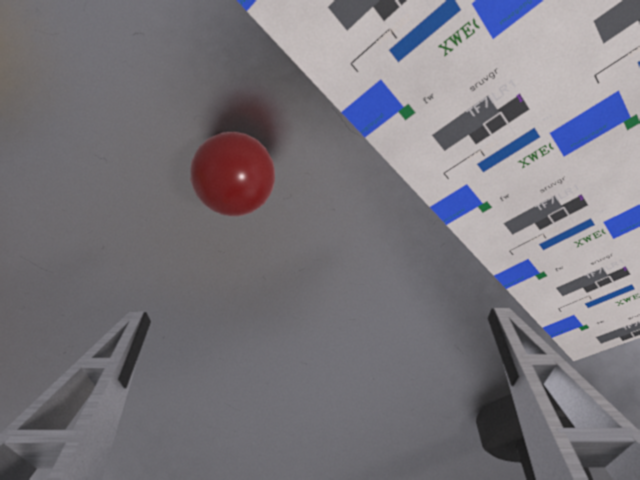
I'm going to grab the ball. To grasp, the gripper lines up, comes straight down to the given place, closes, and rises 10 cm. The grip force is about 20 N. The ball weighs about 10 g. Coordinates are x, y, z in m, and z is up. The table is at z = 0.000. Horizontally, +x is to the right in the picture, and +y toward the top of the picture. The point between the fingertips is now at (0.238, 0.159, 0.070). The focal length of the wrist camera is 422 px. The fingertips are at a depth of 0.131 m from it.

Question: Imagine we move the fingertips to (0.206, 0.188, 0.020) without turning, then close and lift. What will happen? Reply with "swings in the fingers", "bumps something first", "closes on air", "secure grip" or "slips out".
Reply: slips out

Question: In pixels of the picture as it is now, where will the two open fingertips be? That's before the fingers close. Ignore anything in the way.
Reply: (80, 150) and (379, 144)

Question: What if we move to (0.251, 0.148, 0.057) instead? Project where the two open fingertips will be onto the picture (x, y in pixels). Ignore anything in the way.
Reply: (207, 304) and (508, 301)

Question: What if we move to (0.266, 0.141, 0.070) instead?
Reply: (246, 348) and (560, 345)

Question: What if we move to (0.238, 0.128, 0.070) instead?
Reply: (172, 368) and (465, 365)
